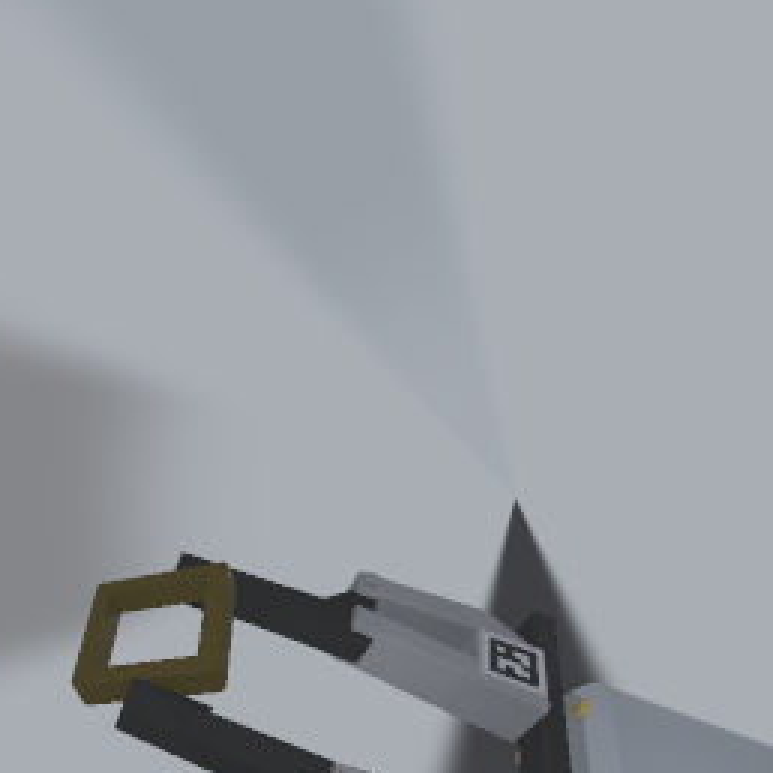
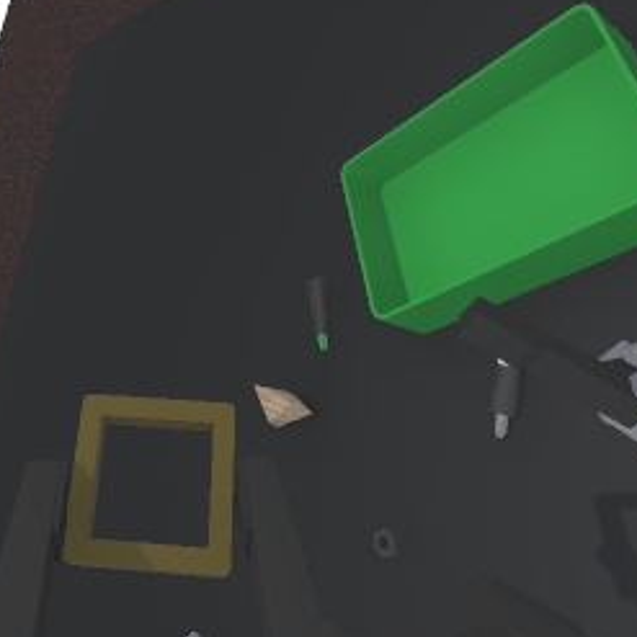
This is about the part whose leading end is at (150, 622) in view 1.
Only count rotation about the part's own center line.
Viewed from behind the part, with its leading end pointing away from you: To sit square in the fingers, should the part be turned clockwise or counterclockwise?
counterclockwise

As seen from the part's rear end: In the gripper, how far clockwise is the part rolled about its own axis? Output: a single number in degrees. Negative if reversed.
6

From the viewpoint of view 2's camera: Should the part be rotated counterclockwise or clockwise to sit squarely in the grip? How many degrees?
6° counterclockwise

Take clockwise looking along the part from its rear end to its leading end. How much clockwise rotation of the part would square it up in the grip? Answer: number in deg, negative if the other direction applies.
-6
